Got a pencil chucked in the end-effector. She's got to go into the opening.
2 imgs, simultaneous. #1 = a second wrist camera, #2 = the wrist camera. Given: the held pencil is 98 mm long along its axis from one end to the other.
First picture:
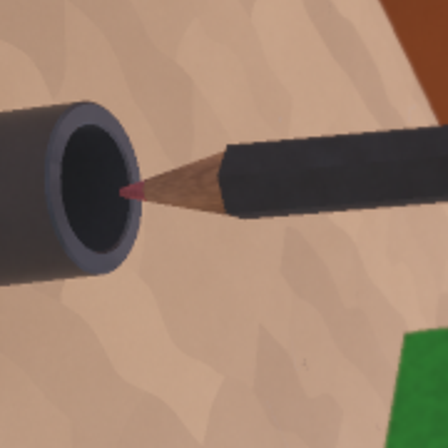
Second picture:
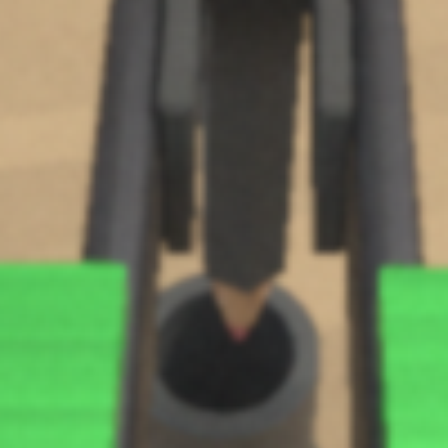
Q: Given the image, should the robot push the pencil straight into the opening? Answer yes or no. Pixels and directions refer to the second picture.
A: Yes. It's lined up and straight, so slide it straight in.
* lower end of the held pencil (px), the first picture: (121, 192)
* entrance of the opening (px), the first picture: (99, 187)
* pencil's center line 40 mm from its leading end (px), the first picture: (427, 165)
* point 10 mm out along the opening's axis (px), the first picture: (174, 178)
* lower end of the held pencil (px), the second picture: (239, 334)
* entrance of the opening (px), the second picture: (223, 348)
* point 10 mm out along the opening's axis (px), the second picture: (224, 295)
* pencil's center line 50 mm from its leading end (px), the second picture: (253, 32)
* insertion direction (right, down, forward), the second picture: [-0.04, 0.76, 0.65]
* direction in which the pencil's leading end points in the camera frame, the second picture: [-0.05, 0.74, 0.67]
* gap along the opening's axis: 2.1 mm
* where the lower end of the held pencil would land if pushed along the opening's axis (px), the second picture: (238, 345)
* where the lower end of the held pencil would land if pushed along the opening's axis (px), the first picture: (105, 194)
